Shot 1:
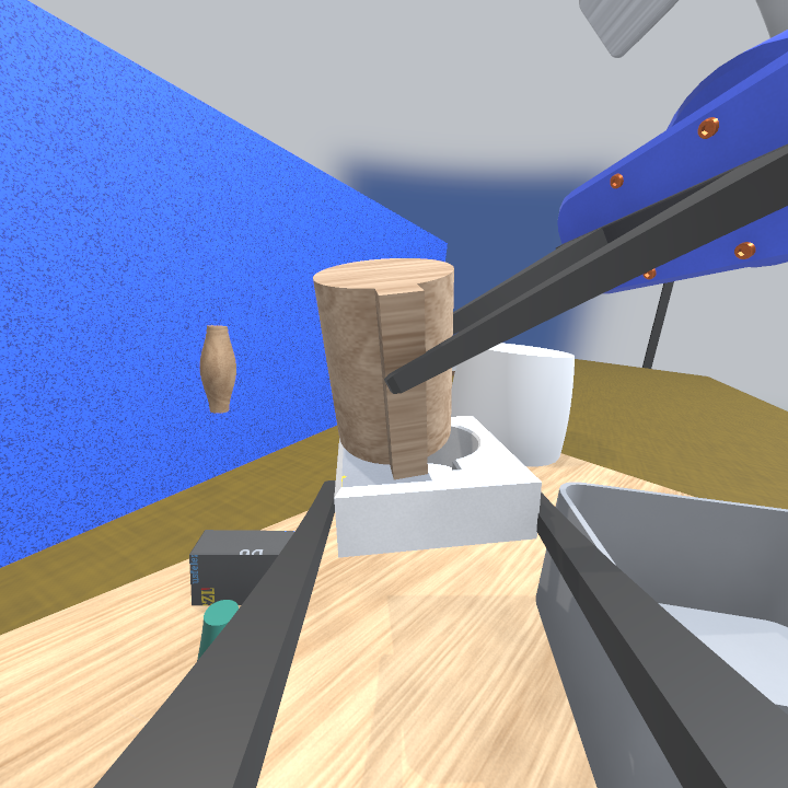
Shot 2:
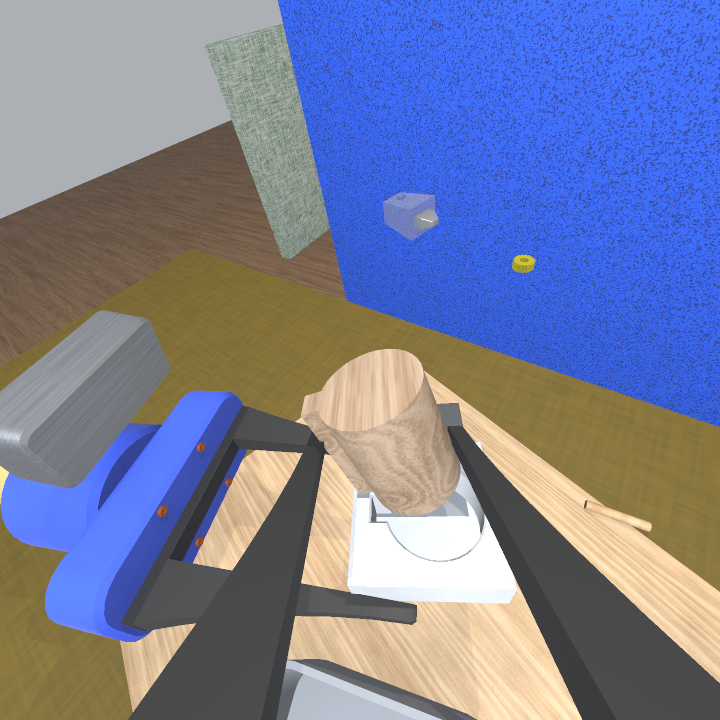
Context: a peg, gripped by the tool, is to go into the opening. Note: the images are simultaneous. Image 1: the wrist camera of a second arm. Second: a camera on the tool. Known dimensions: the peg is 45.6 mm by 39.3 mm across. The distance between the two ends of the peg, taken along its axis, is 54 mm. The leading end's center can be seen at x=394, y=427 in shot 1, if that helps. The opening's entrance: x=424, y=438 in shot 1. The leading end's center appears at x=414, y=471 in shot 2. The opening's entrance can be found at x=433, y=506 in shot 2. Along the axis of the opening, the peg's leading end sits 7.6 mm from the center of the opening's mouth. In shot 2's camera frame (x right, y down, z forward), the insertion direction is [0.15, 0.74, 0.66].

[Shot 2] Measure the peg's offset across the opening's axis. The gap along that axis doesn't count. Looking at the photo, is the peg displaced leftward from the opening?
Yes
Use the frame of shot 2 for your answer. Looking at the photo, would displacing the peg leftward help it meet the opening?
No
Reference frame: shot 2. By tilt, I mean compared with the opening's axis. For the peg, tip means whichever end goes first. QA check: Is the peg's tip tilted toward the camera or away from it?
The tip is tilted 3° toward the camera.
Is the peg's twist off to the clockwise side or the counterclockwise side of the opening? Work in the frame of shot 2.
counterclockwise
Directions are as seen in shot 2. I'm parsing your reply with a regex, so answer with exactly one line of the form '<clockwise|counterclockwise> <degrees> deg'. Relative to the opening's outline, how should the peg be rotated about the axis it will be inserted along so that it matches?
clockwise 3 deg
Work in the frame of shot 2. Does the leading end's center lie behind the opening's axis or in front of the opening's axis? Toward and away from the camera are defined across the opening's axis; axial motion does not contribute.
behind
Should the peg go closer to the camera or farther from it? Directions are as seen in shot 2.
Closer
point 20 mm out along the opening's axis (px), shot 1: x=424, y=387
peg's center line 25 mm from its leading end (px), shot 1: x=390, y=363
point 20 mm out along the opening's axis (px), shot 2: x=433, y=482
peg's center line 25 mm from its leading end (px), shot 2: x=395, y=436
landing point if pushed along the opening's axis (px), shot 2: x=415, y=480
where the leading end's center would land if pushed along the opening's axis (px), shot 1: x=395, y=447
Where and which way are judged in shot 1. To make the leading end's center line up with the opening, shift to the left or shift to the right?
right
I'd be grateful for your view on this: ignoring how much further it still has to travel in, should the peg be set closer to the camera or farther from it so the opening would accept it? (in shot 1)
farther
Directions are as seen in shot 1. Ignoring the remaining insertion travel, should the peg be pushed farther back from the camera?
Yes.
